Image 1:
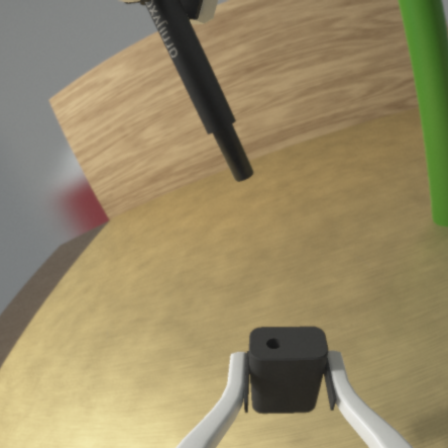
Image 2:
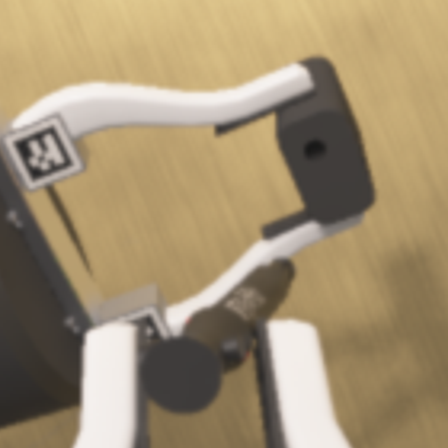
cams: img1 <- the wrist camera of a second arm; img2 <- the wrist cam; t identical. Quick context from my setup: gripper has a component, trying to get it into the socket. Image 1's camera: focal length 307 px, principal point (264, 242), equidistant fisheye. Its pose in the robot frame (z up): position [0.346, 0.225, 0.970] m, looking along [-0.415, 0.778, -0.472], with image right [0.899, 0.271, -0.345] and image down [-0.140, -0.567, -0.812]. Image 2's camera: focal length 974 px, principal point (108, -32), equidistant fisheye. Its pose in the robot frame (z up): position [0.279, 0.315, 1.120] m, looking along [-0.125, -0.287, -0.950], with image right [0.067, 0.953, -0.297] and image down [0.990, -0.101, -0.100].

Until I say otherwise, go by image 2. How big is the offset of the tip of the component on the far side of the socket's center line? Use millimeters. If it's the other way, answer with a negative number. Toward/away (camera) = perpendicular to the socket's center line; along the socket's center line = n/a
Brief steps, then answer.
Image 2: tip at (281, 270), socket at (315, 150)
Image 1: tip at (245, 177), socket at (273, 343)
Let g be the gap along the axis, d the offset away from image 2's camera, and s the offset to the right in image 2
s ≈ -8.8 mm
In image 2 it looks 20.5 mm out along the axis: 0.4 g + 0.92 d + 0.04 s = 20.5
In image 1 it looks 39.6 mm out along the axis: 0.67 g - 0.18 d + 0.72 s = 39.6
Solving: g = 66.8 mm, d = -6.4 mm
Final answer: -6.4

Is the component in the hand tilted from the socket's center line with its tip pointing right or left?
Right

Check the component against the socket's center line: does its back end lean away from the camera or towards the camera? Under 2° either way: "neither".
Towards
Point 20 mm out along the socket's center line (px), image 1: (274, 304)
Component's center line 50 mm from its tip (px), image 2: (217, 339)
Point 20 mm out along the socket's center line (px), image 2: (319, 185)
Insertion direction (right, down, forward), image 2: [0.15, -0.22, 0.97]
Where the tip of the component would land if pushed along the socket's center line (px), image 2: (276, 130)
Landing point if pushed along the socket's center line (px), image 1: (251, 356)
